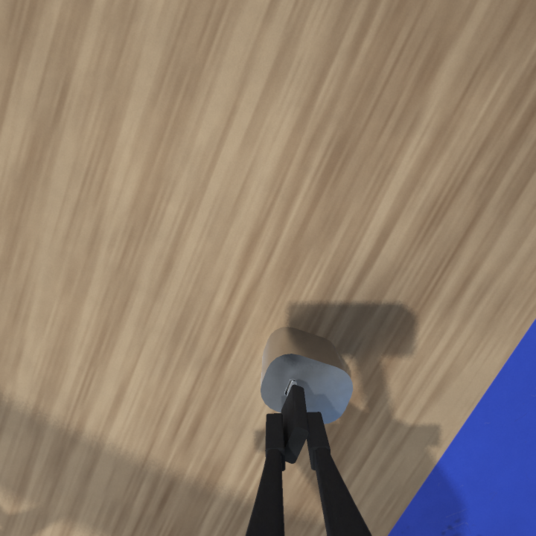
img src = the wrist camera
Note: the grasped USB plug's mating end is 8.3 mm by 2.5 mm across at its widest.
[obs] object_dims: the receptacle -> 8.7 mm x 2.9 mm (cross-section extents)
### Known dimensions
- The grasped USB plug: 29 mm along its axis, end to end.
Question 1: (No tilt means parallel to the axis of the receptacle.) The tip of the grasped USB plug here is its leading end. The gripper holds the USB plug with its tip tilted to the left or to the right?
The tip is tilted to the right.
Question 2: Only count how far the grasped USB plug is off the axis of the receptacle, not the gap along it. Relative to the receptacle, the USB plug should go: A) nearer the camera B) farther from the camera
B
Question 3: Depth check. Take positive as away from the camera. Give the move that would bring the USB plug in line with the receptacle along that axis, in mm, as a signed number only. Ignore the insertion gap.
+1
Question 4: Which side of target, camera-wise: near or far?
Near.
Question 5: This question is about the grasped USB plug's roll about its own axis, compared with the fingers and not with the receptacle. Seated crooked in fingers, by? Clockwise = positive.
+24°
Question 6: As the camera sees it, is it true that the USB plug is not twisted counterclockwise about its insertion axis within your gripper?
Yes
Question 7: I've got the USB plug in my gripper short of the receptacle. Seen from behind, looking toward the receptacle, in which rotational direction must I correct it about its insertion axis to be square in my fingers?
Counter-clockwise
